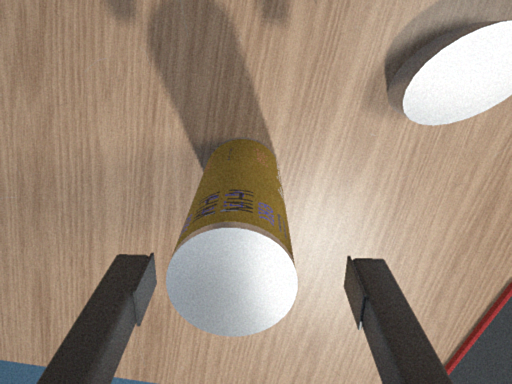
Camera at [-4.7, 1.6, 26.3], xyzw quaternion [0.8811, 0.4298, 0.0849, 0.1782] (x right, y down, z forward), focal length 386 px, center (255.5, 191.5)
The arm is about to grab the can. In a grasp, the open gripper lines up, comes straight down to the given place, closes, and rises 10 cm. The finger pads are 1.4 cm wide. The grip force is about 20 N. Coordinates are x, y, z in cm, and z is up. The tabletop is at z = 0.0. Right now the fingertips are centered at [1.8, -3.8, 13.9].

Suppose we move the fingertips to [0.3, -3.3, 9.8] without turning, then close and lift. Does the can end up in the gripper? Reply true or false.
false

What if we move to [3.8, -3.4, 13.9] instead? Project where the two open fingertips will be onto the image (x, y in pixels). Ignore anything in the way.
[198, 296] and [381, 299]

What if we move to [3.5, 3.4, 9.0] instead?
[318, 152] and [471, 155]
